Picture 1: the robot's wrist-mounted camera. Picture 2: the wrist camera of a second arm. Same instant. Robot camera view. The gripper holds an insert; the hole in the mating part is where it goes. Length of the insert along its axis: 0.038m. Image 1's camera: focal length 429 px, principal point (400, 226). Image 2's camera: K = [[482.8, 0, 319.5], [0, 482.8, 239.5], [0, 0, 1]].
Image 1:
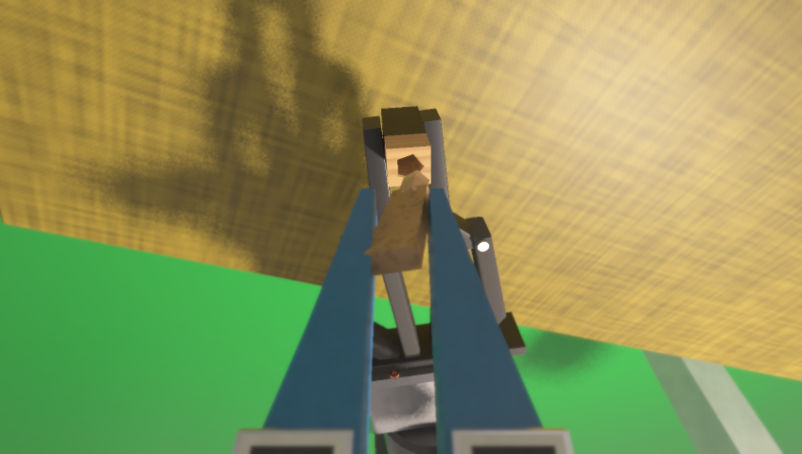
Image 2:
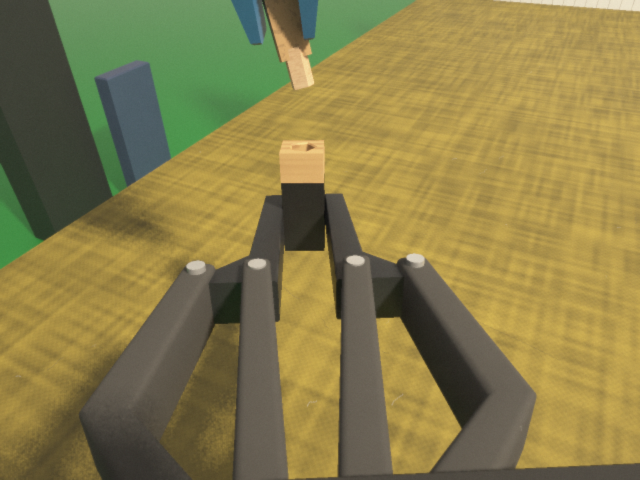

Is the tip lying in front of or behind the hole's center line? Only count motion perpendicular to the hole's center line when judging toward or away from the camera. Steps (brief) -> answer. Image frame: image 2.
Image 2: tip at (303, 87), hole at (302, 146)
Image 1: tip at (416, 181), hole at (408, 166)
Let g be the gap along the axis, d the offset away from image 2's camera, and s the offset to the right in image 2
s ≈ 0.8 mm
In image 2 it looks 18.1 mm out along the axis: 0.95 g + 0.31 d = 18.1
In image 1 it looks 4.4 mm out along the axis: 0.47 g - 0.88 d + 0.08 s = 4.4
Solving: g = 17.6 mm, d = 4.5 mm
Answer: behind
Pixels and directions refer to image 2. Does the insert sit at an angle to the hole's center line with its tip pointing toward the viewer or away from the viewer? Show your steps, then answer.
If it were straight, the insert would be seen about 78° from end-on
It's seen about 85° from end-on
Its tail end leans 85 - 78 = 7° away from the viewer, so its tip points toward the viewer
Answer: toward
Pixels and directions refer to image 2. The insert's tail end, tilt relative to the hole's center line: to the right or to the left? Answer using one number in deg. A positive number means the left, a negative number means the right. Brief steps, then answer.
Tip at (303, 87)
20 mm back along its center line: (285, 18)
If it were straight, that would be at (300, 16)
The difference has a component of 15.6 px to the left
At about 3.43 px/mm, that's 15.6 / 3.43 = 4.5 mm
Its tail end leans asin(4.5 / 20) = 13° that way, so its tip points to the right
Answer: 13
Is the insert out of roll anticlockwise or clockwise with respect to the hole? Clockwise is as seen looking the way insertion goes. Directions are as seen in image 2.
anticlockwise
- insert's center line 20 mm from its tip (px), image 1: (405, 217)
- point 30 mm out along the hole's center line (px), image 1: (420, 221)
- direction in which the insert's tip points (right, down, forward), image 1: [0.16, -0.51, 0.85]
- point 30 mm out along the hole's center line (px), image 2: (299, 46)
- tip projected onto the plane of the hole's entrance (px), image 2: (304, 142)
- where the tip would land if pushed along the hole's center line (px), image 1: (410, 153)
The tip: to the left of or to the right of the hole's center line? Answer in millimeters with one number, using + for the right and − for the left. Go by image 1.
1.3
